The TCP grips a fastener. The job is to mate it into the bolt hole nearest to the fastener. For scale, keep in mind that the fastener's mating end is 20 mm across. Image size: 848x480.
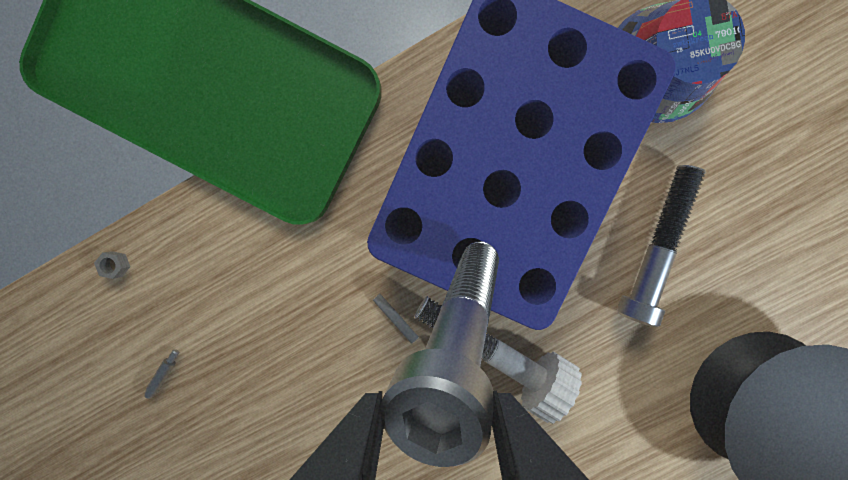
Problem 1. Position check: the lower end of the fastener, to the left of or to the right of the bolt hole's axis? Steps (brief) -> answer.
Tip at x=480, y=258, bolt hole at x=470, y=256
Gap along the axis ≈ 7.8 mm
Pushed straight in, it lands at x=479, y=256
Its miss has a component of 8.5 px to the right
Scale that way ≈ 1.79 px/mm
Offset = 8.5 / 1.79 = 4.7 mm
Answer: Right

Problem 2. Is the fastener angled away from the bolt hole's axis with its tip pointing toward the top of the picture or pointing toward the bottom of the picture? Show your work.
Tip at x=480, y=258
50 mm back along its center line: x=468, y=302
If it were straight, that would be at x=494, y=272
The difference has a component of 31.9 px toward the bottom of the picture
At about 2.34 px/mm, that's 31.9 / 2.34 = 13.6 mm
Its tail end leans asin(13.6 / 50) = 16° that way, so its tip points toward the top of the picture
Answer: Up

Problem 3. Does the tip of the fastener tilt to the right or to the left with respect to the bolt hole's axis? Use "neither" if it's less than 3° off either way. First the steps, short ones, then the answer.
Tip at x=480, y=258
50 mm back along its center line: x=468, y=302
If it were straight, that would be at x=494, y=272
The difference has a component of 25.0 px to the left
At about 2.38 px/mm, that's 25.0 / 2.38 = 10.5 mm
Its tail end leans asin(10.5 / 50) = 12° that way, so its tip points to the right
Answer: Right
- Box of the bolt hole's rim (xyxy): [452, 237, 489, 274]
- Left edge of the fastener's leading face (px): x=464, y=256
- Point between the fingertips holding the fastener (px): x=437, y=408
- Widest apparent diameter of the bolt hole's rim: 37 px
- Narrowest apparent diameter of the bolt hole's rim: 37 px
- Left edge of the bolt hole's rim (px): x=452, y=256
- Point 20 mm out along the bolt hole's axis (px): x=474, y=260
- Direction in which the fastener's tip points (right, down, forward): [0.23, -0.34, 0.91]
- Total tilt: 20°
